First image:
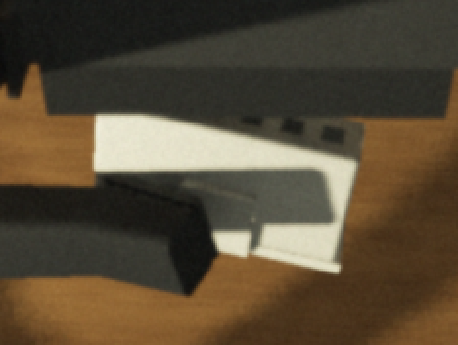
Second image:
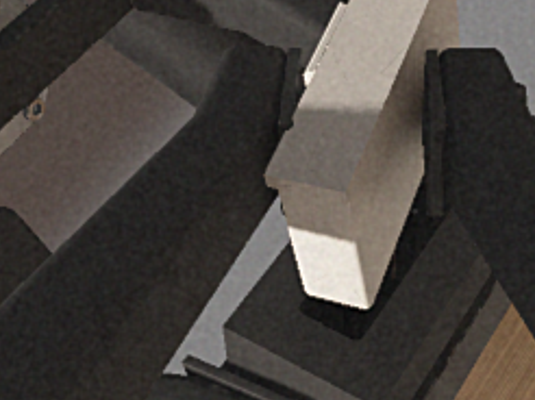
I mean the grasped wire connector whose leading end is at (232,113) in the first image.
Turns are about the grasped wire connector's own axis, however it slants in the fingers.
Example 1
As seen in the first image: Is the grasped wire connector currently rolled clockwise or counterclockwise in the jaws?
counterclockwise
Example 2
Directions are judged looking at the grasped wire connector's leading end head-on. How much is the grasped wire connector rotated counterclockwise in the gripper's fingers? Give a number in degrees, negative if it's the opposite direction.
19
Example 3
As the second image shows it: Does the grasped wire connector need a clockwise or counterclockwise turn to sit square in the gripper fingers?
counterclockwise
